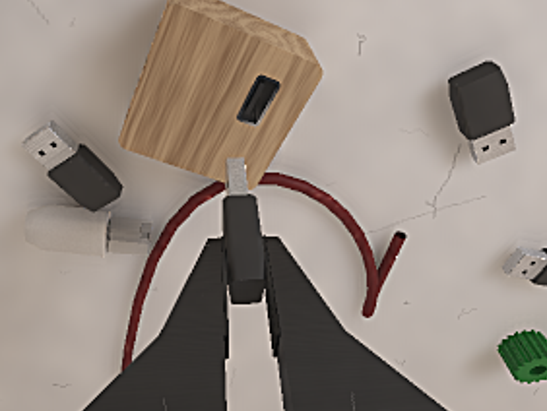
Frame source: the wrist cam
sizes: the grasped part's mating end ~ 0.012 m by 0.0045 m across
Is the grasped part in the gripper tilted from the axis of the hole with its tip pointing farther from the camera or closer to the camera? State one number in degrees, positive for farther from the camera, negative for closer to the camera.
-16.6
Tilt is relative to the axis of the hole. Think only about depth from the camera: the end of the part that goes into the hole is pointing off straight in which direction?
Toward the camera
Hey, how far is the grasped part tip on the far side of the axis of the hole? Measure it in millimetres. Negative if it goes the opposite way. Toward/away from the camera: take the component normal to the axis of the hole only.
13.9
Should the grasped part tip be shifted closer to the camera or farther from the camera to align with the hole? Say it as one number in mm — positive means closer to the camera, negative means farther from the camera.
13.9
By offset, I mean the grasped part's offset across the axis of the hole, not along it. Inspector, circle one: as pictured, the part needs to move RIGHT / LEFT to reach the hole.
Right
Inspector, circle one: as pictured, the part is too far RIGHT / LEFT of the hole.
Left
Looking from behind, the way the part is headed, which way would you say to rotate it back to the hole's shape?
Clockwise.
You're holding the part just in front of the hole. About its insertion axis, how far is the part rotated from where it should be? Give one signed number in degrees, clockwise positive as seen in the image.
-24.2°
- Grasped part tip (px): [234, 171]
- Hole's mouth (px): [258, 101]
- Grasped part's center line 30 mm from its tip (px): [246, 281]
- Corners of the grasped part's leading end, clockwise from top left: [225, 157], [243, 156], [241, 185], [225, 186]
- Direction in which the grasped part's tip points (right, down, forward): [-0.07, -0.76, 0.64]
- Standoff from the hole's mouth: 10.4 mm
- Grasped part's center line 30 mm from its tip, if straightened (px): [241, 257]
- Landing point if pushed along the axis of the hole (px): [232, 150]
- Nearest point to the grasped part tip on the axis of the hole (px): [262, 121]
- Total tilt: 16.6°
